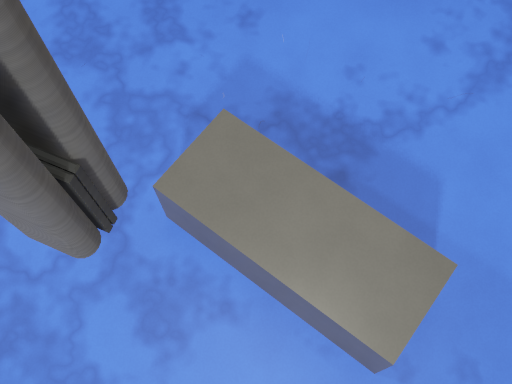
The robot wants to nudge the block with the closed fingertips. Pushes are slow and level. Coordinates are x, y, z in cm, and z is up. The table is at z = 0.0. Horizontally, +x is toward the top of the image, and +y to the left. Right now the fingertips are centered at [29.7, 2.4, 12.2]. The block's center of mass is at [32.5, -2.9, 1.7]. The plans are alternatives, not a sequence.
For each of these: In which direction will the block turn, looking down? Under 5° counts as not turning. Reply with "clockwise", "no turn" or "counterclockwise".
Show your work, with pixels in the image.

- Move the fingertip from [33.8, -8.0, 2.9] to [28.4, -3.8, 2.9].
Center of mass: [297, 238]
Path: [427, 196] to [329, 337]
Looking along the push, its line passes 3.3 cm left of the center of mass.
Pushing on the left turns it clockwise.
Answer: clockwise

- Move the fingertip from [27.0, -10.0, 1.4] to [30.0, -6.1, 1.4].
Center of mass: [297, 238]
Path: [494, 382] to [380, 300]
The line of the push goes through the center of mass.
That leaves almost no lever to turn it.
Answer: no turn

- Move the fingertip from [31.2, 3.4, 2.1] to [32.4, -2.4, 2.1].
Center of mass: [297, 238]
Path: [138, 268] to [286, 237]
The line of the push goes through the center of mass.
The fingertip meets that side 40° from head-on, so it slides along it, and the force ends up left of the center of mass.
That turns it clockwise.
Answer: clockwise

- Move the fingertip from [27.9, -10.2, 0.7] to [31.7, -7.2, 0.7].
Center of mass: [297, 238]
Path: [487, 358] to [400, 265]
Looking along the push, its line passes 2.8 cm right of the center of mass.
Pushing on the right turns it counterclockwise.
Answer: counterclockwise

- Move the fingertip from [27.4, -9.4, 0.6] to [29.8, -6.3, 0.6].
Center of mass: [297, 238]
Path: [467, 372] to [381, 311]
Looking along the push, its line passes 0.1 cm left of the center of mass.
That leaves almost no lever to turn it.
Answer: no turn

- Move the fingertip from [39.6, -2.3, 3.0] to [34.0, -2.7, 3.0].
Center of mass: [297, 238]
Path: [280, 74] to [293, 194]
Looking along the push, its line passes 0.1 cm right of the center of mass.
The fingertip meets that side 42° from head-on, so it slides along it, and the force ends up right of the center of mass.
That turns it counterclockwise.
Answer: counterclockwise
